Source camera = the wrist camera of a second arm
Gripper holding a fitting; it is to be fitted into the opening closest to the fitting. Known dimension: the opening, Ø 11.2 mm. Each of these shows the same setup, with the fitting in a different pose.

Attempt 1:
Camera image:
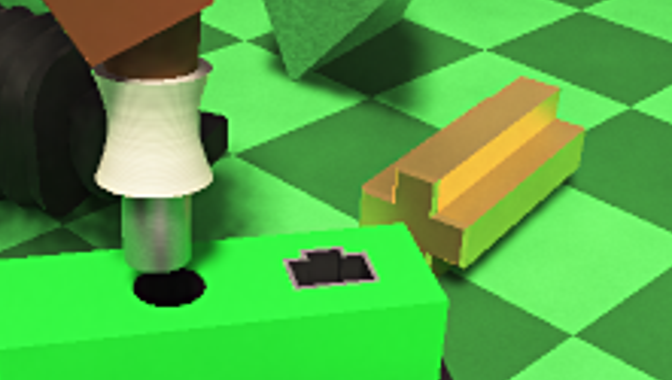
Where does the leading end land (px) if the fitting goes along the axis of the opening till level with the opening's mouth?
(158, 295)

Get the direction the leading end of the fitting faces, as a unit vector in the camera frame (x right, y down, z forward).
[-0.04, 0.89, 0.45]

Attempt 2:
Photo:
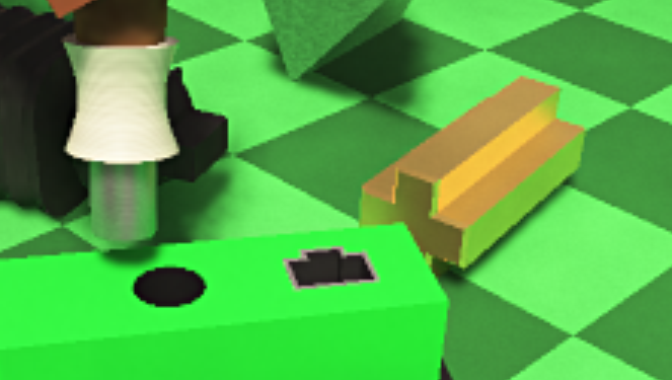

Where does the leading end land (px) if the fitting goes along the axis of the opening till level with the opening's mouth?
(126, 268)

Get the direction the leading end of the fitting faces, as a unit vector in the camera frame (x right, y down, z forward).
[-0.05, 0.94, 0.35]
